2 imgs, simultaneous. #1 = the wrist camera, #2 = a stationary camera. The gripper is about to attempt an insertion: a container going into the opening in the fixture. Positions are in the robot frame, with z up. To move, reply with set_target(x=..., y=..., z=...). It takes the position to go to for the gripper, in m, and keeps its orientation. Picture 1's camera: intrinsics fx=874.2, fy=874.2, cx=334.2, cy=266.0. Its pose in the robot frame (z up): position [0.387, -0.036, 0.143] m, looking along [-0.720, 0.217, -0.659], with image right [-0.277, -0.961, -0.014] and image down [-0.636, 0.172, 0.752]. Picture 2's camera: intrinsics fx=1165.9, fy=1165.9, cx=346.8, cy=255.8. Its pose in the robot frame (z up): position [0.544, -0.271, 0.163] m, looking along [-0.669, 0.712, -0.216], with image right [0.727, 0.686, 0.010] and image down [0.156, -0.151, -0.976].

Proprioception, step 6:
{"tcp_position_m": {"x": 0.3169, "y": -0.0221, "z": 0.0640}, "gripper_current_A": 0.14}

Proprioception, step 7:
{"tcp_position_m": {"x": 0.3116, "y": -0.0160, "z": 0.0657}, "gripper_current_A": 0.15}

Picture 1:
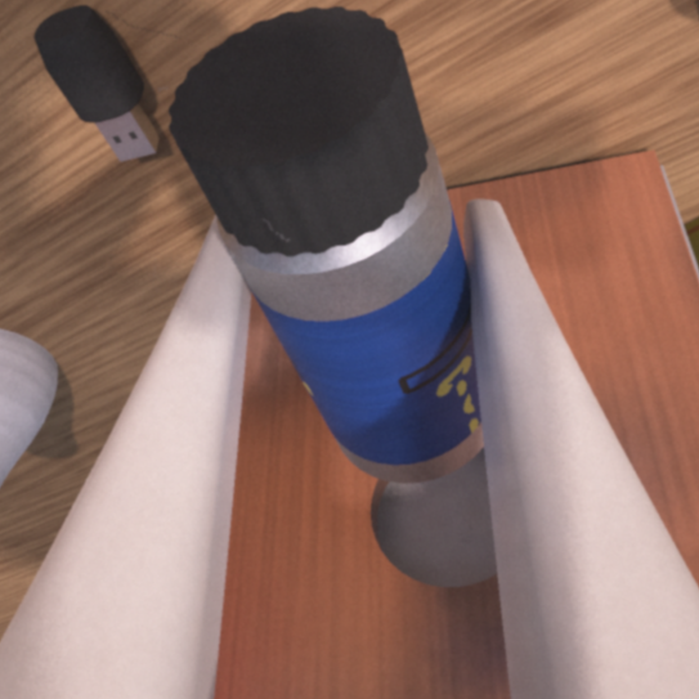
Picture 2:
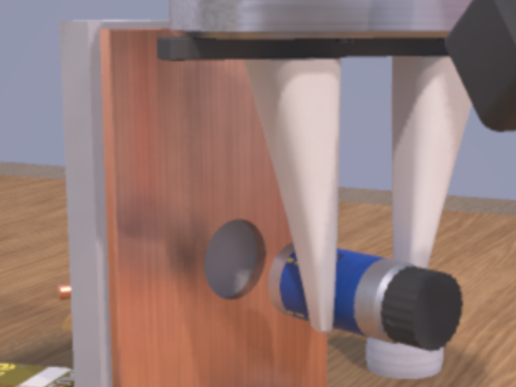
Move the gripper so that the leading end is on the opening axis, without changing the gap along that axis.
set_target(x=0.3116, y=-0.0159, z=0.0672)
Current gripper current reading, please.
0.15 A
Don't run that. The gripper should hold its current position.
set_target(x=0.3116, y=-0.0160, z=0.0657)
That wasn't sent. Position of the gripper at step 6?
{"x": 0.3169, "y": -0.0221, "z": 0.0640}
